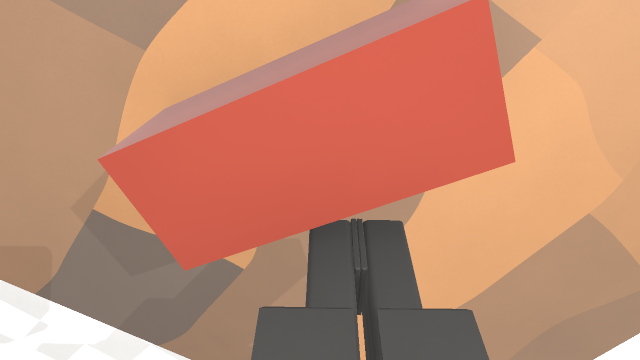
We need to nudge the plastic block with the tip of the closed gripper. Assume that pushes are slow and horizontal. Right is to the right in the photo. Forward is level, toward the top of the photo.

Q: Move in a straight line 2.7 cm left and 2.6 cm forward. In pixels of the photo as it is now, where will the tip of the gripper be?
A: (267, 172)

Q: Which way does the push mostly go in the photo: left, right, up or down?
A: left

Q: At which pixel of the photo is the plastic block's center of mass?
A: (308, 130)

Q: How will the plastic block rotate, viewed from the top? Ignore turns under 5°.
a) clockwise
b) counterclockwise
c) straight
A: a
